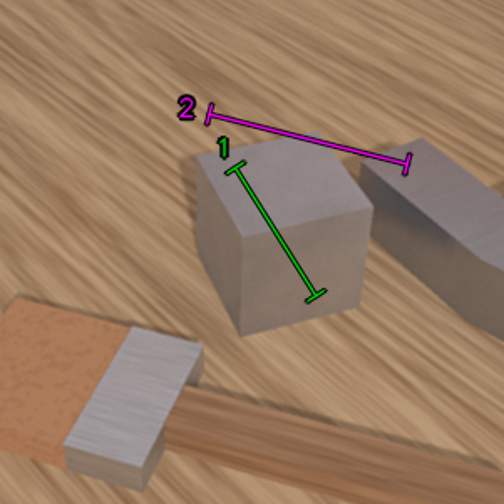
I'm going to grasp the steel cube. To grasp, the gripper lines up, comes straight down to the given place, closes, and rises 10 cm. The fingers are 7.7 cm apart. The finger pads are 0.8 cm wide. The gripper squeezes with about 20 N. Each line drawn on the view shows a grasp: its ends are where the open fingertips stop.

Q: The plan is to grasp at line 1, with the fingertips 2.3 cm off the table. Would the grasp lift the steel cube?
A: Yes
